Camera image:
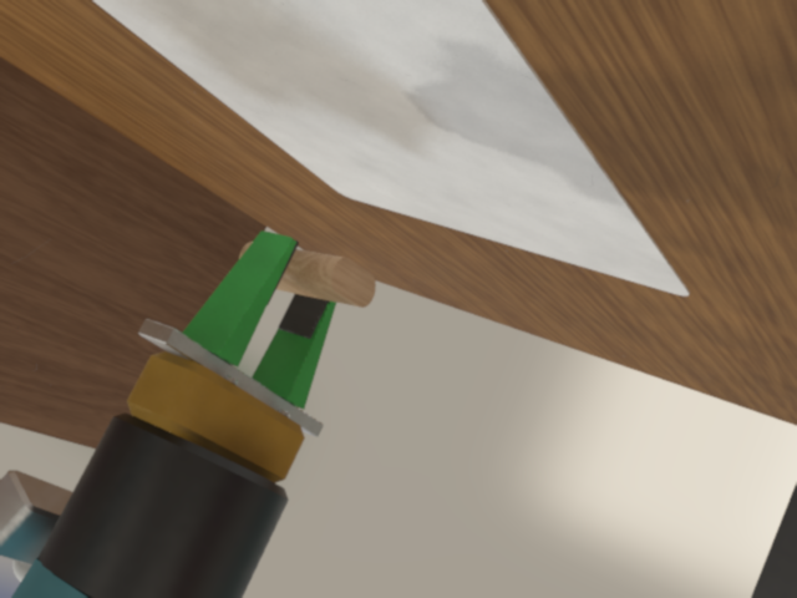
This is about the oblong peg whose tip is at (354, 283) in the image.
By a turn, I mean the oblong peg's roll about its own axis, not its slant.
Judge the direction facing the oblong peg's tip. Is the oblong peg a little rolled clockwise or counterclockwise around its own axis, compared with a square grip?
counterclockwise

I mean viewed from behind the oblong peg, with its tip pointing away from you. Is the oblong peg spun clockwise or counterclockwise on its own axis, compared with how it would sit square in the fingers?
clockwise
